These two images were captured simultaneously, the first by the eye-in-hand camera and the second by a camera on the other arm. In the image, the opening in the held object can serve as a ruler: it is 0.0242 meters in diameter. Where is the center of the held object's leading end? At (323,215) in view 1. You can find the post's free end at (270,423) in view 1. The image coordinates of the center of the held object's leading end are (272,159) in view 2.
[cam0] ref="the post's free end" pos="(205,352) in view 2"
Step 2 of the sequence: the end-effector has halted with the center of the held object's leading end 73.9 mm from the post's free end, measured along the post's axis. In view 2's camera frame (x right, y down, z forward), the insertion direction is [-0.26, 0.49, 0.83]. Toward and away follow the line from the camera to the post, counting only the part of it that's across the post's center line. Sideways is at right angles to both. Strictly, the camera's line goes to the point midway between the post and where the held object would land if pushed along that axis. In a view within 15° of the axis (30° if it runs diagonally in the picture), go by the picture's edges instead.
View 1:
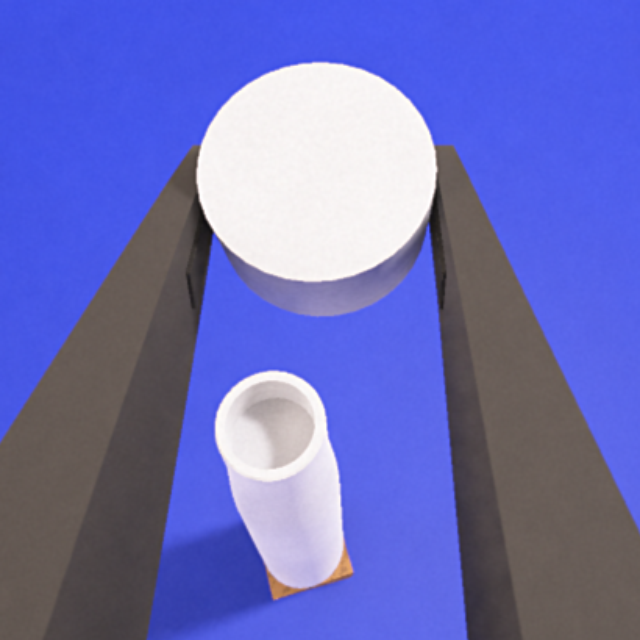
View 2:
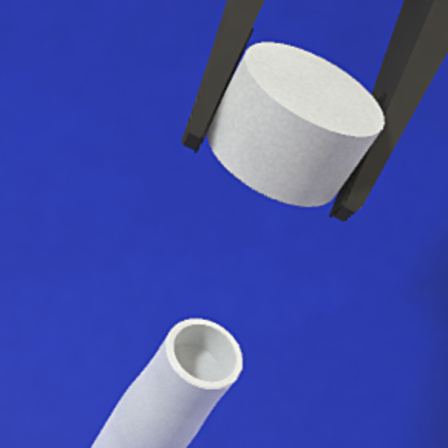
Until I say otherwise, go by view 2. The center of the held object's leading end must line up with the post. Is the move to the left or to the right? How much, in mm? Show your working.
Leading end at (272,159), post at (205,352)
Gap along the axis ≈ 73.9 mm
Pushed straight on, it lands at (156,346)
Its miss has a component of 43.8 px to the left
Scale that way ≈ 3.53 px/mm
Offset = 43.8 / 3.53 = 12.4 mm
Answer: Right, 12.4 mm
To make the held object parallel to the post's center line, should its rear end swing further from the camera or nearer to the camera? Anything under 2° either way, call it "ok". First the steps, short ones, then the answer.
Leading end at (272,159)
10 mm back along its center line: (297,116)
If it were straight, that would be at (295,121)
The difference has a component of 6.1 px further from the camera
At about 3.21 px/mm, that's 6.1 / 3.21 = 1.9 mm
Its rear end leans asin(1.9 / 10) = 11° that way, so its leading end points nearer to the camera
Answer: Nearer
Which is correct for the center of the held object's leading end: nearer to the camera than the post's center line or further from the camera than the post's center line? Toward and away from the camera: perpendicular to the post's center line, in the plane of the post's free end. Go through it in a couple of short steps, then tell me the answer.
View 2: leading end at (272,159), post at (205,352)
View 1: leading end at (323,215), post at (270,423)
Let g be the gap along the axis, d the offset away from view 2's camera, and s the offset to the right in view 2
s ≈ -12.4 mm
In view 2 it looks 39.2 mm out along the axis: 0.62 g + 0.79 d + 0.04 s = 39.2
In view 1 it looks 24.7 mm out along the axis: 0.33 g - 0.83 d + 0.46 s = 24.7
Solving: g = 73.5 mm, d = -7.4 mm
Answer: Nearer
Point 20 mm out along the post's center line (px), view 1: (261,389)
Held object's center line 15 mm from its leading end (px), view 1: (317,170)
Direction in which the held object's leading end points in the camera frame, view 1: [0.02, 0.39, 0.92]
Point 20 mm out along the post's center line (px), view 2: (232,314)
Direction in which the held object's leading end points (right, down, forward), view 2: [-0.33, 0.62, 0.71]
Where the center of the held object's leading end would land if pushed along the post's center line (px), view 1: (335,399)
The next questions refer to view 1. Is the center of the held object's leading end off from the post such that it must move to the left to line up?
Yes
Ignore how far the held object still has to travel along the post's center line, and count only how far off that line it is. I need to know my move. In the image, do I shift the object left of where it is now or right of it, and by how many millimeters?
Left of it, 14.4 mm
